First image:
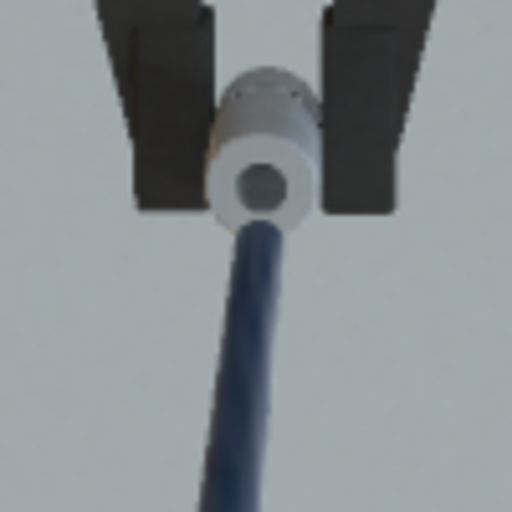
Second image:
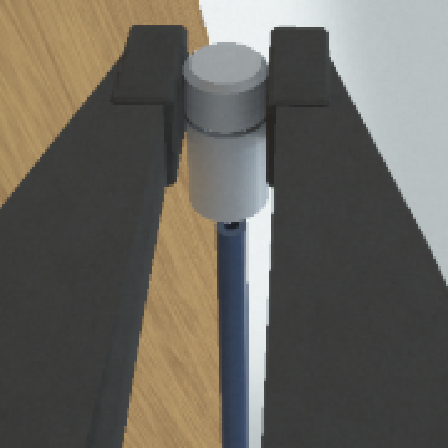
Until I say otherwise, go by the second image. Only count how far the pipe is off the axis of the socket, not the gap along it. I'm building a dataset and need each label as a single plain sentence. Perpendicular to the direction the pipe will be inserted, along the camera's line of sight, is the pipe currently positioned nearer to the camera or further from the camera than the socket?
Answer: It is positioned further from the camera.
